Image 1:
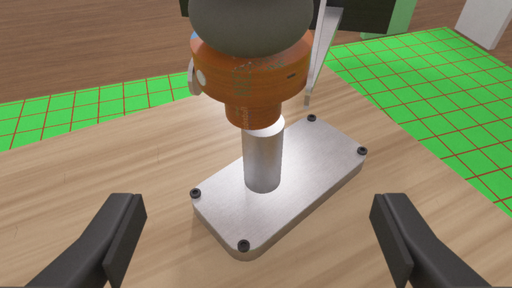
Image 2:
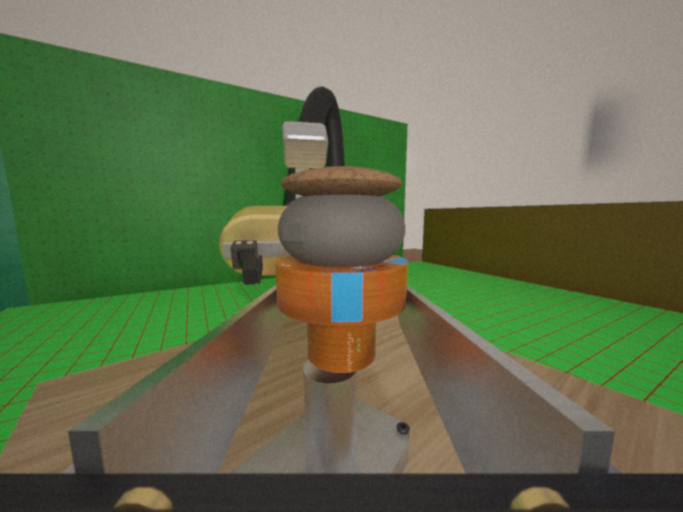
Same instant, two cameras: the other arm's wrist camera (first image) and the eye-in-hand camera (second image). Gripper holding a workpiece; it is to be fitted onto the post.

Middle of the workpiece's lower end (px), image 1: (253, 111)
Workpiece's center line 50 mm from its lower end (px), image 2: (341, 233)
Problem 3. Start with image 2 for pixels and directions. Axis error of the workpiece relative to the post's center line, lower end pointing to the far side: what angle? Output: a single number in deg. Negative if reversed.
0
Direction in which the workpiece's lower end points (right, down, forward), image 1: [0.01, 0.70, 0.72]
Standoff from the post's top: 5.9 mm
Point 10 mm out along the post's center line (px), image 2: (330, 344)
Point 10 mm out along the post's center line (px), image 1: (262, 106)
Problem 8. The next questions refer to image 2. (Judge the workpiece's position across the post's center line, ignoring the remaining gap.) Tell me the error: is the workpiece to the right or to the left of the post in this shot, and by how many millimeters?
To the right, 4.7 millimeters
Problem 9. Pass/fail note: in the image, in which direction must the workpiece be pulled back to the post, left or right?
Left
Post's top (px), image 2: (330, 366)
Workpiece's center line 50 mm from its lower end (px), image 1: (251, 12)
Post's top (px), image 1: (262, 121)
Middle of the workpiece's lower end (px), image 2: (341, 353)
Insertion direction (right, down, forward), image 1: [0.01, 0.70, 0.72]
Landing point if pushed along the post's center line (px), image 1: (253, 120)
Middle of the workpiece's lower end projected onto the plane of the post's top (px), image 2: (341, 366)
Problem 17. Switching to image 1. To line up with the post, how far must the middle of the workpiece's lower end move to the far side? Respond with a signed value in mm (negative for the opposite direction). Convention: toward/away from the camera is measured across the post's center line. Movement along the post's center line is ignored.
-1.1
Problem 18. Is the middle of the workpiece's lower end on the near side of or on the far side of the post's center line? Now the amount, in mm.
Far side, 1.1 mm
